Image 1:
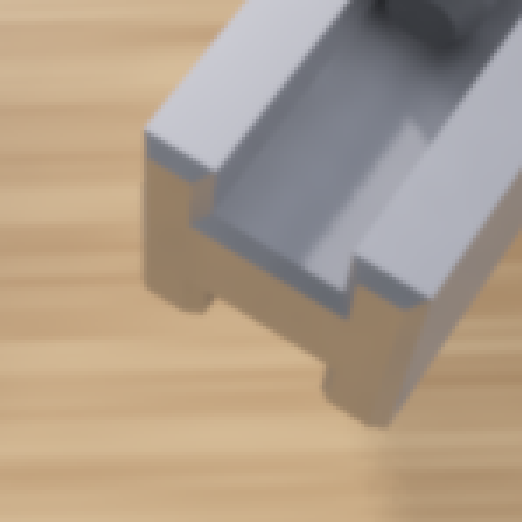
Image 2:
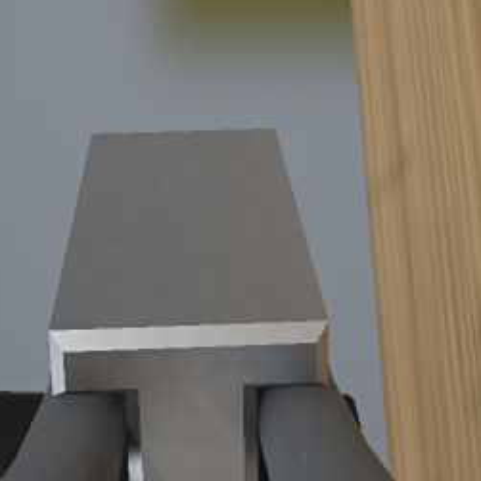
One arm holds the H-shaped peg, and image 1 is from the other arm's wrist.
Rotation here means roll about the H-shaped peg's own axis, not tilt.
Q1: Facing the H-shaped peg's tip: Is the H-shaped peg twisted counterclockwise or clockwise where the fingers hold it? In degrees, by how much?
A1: 0 degrees
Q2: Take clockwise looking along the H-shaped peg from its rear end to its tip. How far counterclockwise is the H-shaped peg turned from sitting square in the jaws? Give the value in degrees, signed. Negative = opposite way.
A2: 0
